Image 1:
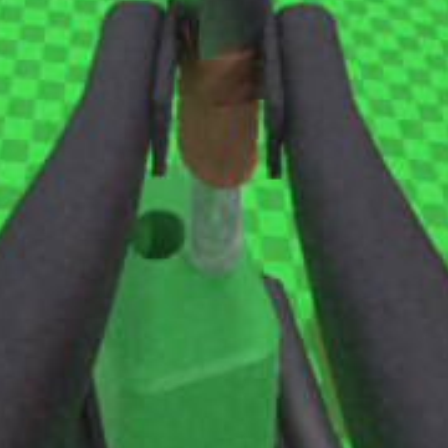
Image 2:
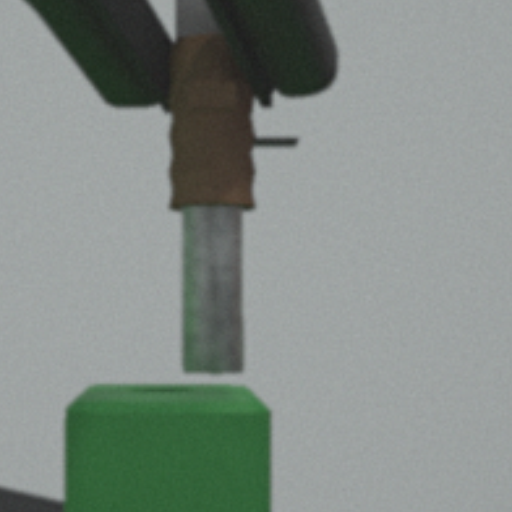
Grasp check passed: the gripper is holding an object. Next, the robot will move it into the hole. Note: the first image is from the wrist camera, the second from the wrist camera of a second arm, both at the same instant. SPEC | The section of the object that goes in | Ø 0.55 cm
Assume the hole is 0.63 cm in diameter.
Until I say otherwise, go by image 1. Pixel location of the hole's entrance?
(157, 233)
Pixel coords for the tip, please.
(214, 252)
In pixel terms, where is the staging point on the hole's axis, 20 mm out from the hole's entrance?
(157, 87)
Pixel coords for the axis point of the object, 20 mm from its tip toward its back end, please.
(217, 102)
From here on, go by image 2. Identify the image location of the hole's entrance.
(160, 389)
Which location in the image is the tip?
(213, 372)
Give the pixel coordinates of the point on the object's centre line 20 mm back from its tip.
(211, 150)
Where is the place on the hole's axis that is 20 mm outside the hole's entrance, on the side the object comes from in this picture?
(160, 177)
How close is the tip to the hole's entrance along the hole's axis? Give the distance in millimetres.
1.8 mm
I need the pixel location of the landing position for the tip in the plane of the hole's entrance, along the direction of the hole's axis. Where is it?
(213, 393)
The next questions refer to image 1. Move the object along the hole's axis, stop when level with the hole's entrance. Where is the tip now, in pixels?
(214, 265)
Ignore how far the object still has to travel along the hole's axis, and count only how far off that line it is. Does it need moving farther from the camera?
Yes.
